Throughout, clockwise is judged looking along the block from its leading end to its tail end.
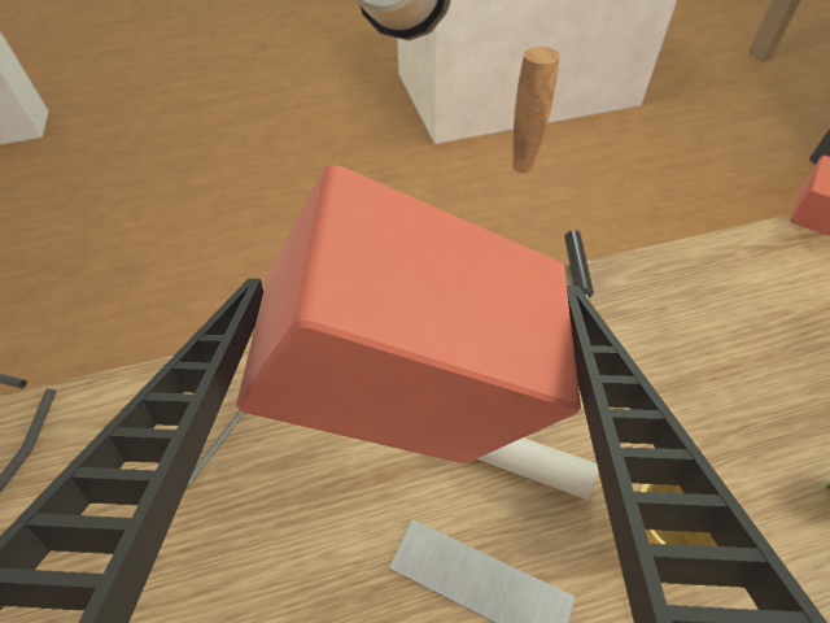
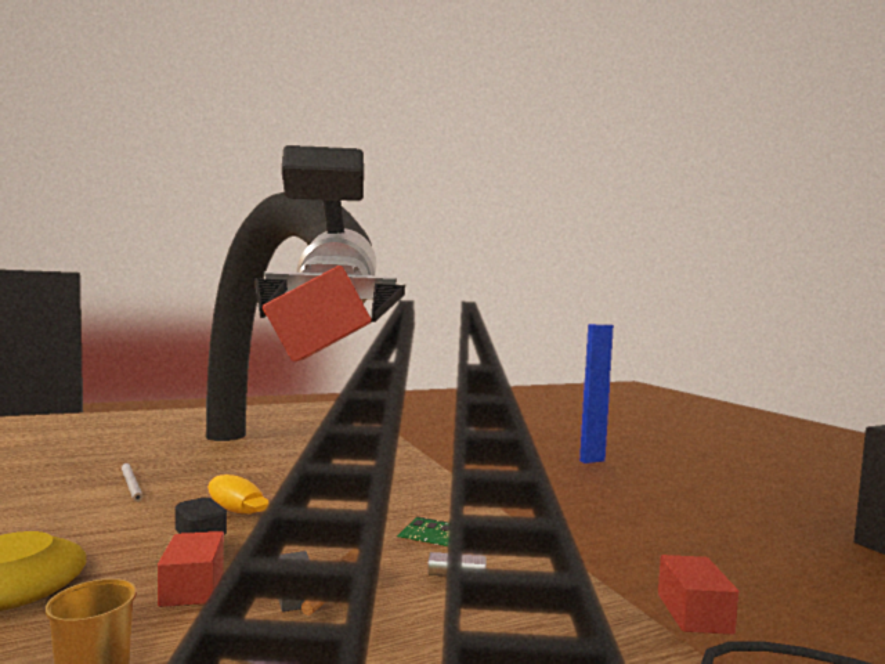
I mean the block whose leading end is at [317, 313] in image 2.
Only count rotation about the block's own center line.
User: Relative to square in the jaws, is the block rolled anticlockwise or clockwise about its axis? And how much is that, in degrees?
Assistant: 31° anticlockwise
